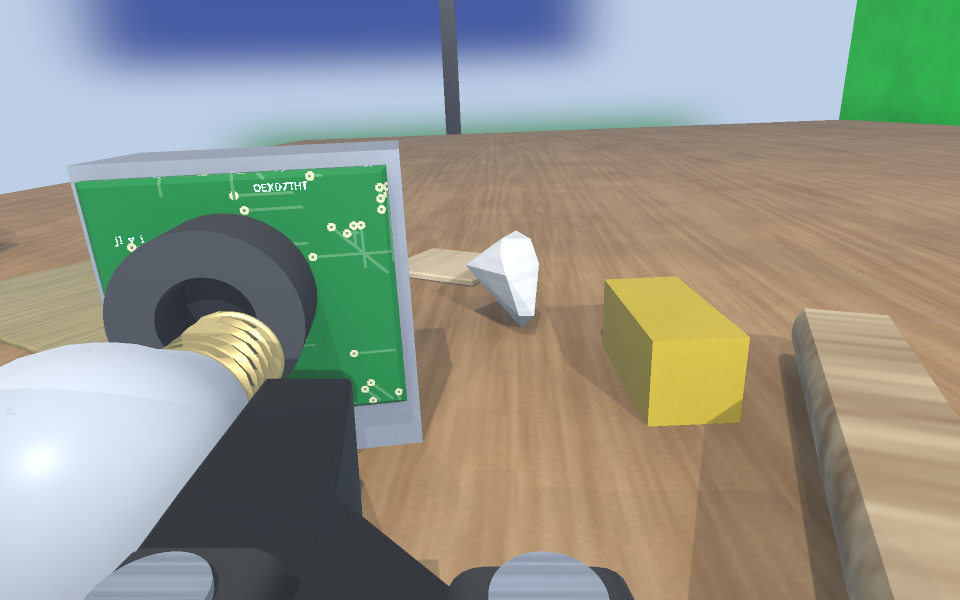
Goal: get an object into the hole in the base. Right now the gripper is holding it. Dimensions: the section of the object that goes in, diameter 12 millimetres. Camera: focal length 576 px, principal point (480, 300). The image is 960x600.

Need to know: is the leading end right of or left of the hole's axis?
Right
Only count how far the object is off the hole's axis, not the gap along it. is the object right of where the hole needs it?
yes
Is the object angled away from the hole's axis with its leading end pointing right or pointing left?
Right
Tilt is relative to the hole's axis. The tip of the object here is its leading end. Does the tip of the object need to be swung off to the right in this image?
No.
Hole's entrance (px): (206, 324)
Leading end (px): (236, 355)
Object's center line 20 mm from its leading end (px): (143, 452)
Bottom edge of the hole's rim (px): (214, 369)
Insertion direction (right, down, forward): [-0.14, -0.31, 0.94]
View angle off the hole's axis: 27 degrees
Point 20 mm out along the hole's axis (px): (147, 393)
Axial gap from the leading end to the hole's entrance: 11.3 mm
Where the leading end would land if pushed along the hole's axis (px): (258, 322)
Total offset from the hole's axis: 6.7 mm
